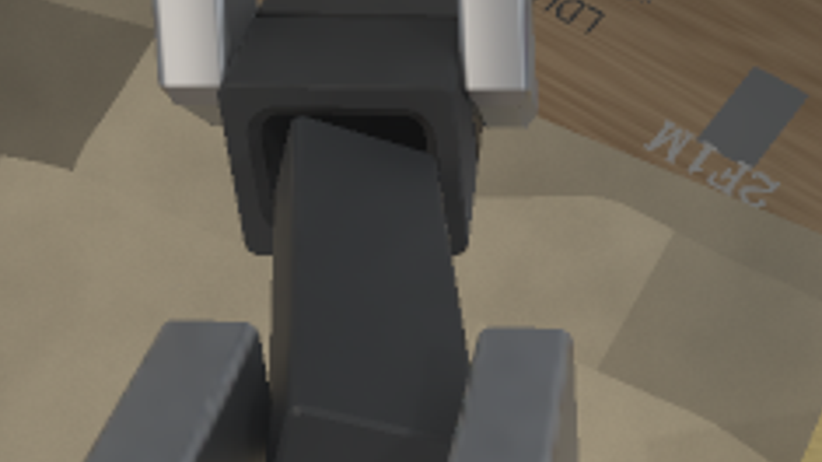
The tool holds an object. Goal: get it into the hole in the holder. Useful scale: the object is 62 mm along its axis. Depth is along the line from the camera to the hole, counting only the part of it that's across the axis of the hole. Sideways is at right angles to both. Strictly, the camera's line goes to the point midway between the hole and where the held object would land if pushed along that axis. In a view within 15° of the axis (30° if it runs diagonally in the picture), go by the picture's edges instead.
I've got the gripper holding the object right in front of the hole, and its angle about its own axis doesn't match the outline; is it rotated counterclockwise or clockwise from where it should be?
It's rotated 20° clockwise from where it should be.
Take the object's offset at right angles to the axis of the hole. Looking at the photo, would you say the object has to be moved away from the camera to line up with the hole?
Yes
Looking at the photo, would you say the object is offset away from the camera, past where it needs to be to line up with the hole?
No
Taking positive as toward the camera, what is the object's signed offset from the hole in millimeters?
+1.5 mm
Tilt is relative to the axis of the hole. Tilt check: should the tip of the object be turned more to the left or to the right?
right
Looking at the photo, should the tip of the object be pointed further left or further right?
It should be pointed further right.
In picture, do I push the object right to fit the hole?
No
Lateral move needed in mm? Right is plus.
-1.0 mm
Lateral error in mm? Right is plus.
1.0 mm
